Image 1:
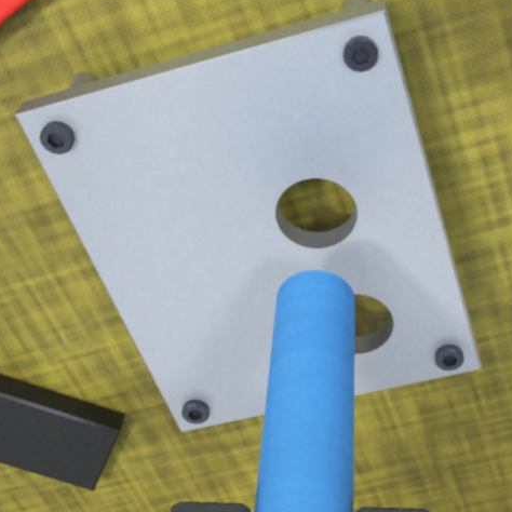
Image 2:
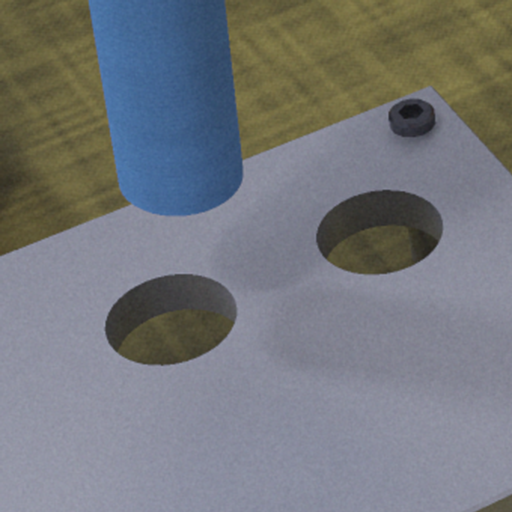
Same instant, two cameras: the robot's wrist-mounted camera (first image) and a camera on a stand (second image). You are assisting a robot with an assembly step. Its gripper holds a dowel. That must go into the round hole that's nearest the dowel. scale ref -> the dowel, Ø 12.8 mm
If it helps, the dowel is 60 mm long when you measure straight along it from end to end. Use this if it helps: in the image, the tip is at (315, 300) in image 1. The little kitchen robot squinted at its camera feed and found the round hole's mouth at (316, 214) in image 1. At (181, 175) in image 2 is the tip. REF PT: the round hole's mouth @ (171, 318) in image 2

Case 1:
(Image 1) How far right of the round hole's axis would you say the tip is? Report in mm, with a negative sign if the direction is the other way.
0
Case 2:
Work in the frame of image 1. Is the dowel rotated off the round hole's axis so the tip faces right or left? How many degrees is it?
Right, 0.7°
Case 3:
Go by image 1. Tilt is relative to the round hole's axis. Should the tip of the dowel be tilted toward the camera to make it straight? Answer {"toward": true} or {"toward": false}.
{"toward": false}
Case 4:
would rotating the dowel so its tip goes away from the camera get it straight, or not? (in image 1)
yes
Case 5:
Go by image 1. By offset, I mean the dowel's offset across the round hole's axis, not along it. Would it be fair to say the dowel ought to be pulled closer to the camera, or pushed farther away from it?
pulled
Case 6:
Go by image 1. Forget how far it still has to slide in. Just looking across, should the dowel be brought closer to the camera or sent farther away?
closer
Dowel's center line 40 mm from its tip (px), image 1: (304, 505)
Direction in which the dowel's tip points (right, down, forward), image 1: [0.04, -0.63, 0.78]
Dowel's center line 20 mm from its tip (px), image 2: (159, 15)
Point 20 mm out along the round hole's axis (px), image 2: (132, 178)
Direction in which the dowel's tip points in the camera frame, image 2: [-0.04, 0.69, 0.73]
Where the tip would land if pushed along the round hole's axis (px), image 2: (214, 308)
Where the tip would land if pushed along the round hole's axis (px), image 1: (318, 237)
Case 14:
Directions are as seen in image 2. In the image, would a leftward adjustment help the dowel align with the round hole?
Yes
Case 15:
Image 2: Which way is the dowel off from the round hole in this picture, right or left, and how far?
Right, 5 mm
